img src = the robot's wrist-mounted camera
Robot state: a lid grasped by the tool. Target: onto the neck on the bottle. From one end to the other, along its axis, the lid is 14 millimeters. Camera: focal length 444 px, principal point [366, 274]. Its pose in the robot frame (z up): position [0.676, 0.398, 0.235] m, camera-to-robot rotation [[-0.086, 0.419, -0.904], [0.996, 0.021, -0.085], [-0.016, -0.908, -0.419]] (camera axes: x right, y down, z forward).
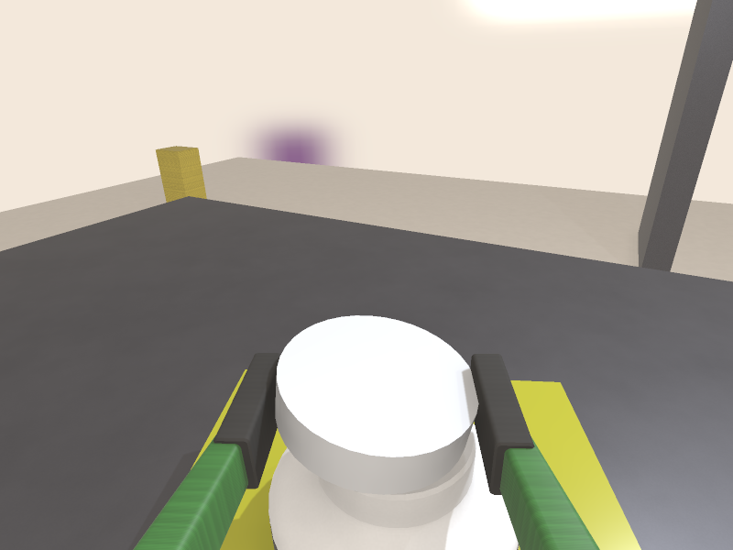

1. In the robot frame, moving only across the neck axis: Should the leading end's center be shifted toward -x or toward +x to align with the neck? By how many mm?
-x, 4 mm
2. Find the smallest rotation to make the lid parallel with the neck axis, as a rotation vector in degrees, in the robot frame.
[9, -3, 0]
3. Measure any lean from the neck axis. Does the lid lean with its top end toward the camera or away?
toward
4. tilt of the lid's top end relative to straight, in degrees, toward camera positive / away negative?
+4°
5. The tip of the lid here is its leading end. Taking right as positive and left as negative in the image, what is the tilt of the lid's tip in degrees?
-9°
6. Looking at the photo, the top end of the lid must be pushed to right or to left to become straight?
left
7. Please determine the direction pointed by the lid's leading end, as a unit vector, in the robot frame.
[-0.05, -0.15, -0.99]
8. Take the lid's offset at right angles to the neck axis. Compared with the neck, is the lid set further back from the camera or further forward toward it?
Further forward
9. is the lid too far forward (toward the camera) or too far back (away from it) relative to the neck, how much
too far forward, 4 mm
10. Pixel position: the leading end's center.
[372, 407]
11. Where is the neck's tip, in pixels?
[394, 427]
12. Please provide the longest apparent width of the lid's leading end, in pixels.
194 px
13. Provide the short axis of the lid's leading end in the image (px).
144 px
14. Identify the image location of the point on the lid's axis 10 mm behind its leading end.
[376, 382]
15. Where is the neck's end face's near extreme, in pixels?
[396, 494]
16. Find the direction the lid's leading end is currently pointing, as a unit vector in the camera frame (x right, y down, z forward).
[-0.13, 0.87, 0.47]
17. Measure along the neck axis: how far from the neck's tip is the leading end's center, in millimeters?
11 mm
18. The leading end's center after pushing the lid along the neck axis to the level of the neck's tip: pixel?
[372, 435]
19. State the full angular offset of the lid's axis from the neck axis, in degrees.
9°
